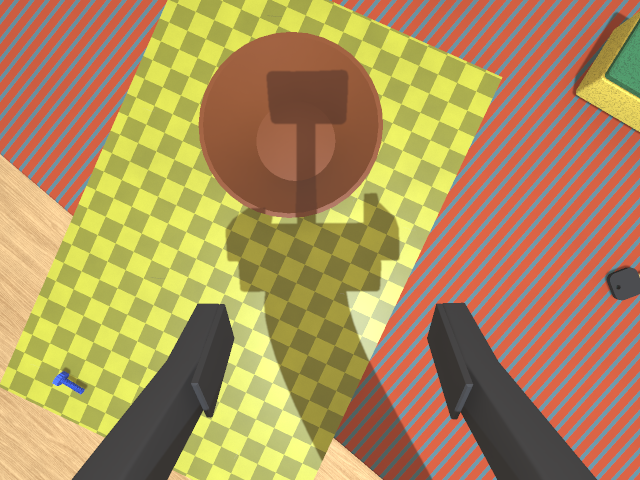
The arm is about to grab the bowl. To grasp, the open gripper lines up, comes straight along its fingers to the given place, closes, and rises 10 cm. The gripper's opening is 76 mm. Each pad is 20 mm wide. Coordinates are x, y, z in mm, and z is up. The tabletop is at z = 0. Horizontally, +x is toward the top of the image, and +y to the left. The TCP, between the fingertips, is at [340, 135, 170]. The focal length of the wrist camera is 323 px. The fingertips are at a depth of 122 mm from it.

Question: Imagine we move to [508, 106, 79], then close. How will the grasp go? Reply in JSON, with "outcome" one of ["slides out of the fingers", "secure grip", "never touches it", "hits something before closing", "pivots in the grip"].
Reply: {"outcome": "never touches it"}
